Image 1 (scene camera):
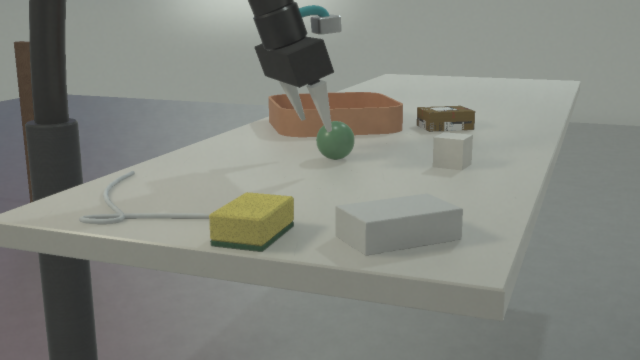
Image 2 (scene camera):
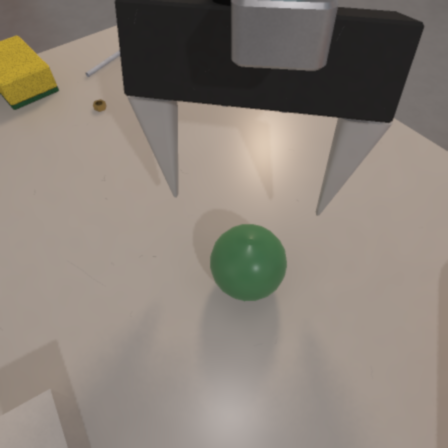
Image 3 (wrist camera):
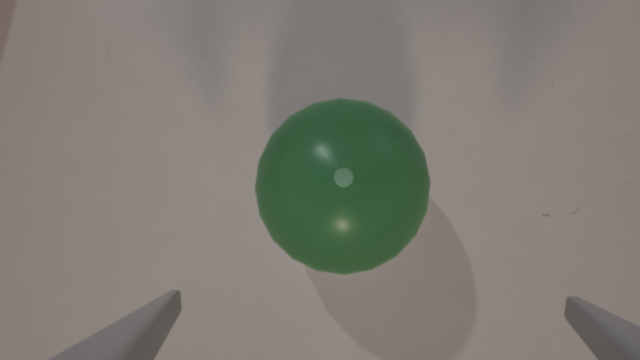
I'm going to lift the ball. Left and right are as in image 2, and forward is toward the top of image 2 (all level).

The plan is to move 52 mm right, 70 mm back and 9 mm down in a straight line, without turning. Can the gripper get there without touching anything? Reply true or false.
false
